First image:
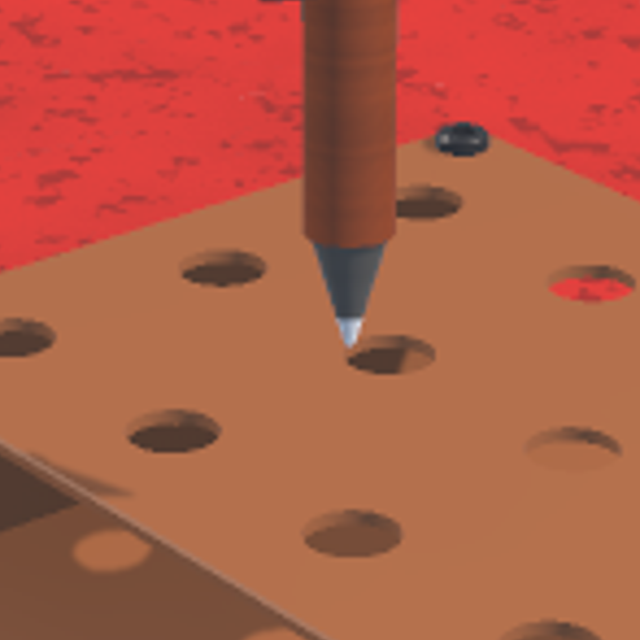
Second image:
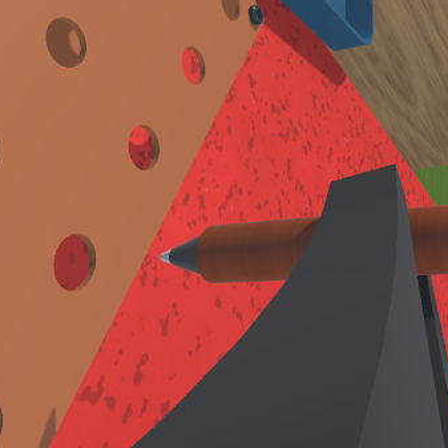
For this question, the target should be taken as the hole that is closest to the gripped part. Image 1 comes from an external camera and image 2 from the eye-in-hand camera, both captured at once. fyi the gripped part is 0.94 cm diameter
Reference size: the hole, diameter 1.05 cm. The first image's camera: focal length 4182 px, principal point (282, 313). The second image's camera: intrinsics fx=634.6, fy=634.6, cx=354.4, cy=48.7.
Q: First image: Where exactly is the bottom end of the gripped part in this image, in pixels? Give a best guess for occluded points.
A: (349, 344)
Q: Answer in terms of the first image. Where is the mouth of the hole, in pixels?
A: (352, 533)
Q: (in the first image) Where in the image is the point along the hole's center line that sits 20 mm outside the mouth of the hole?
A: (352, 358)
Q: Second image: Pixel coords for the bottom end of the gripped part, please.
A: (161, 257)
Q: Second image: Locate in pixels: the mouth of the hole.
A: (75, 261)
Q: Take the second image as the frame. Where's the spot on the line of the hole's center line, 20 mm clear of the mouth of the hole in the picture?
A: (161, 254)
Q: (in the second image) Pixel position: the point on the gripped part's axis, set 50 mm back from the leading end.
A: (424, 240)
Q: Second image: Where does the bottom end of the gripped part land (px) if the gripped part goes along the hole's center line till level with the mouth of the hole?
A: (70, 265)
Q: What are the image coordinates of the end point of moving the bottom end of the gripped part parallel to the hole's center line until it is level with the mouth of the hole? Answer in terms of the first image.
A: (349, 528)
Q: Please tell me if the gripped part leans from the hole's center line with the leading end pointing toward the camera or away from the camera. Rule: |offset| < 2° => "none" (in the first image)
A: toward
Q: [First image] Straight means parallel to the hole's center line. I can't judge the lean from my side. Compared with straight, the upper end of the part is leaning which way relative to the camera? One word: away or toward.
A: away
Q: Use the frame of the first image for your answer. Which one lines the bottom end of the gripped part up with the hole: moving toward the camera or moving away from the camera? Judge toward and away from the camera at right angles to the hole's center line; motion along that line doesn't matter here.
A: toward
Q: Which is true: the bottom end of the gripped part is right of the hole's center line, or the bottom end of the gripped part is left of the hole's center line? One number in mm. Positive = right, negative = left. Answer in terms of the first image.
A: 0
